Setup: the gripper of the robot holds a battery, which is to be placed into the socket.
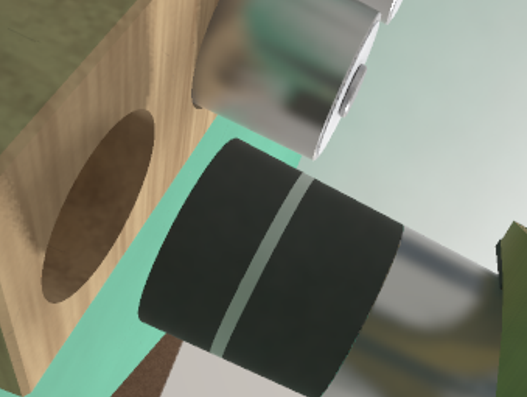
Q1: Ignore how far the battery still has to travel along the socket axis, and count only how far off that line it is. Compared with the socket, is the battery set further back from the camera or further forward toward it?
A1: Further forward

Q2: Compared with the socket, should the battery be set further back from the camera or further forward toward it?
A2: Further back

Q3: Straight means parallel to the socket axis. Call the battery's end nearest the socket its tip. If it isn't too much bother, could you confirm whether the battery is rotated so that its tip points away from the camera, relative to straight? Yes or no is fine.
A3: No

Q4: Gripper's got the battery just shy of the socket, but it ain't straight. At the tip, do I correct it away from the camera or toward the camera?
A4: Away

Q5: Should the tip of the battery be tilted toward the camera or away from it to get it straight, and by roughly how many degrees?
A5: Away from the camera, 1.5°

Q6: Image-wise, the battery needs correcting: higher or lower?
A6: Lower

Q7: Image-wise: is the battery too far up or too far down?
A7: Too far up

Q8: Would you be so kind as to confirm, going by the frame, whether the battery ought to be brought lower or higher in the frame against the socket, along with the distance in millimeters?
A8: Lower, 2.0 mm

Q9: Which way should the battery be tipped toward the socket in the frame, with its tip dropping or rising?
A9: dropping

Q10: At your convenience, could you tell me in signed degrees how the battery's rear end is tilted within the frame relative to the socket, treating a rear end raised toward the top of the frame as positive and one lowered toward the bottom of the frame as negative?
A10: -2.0°
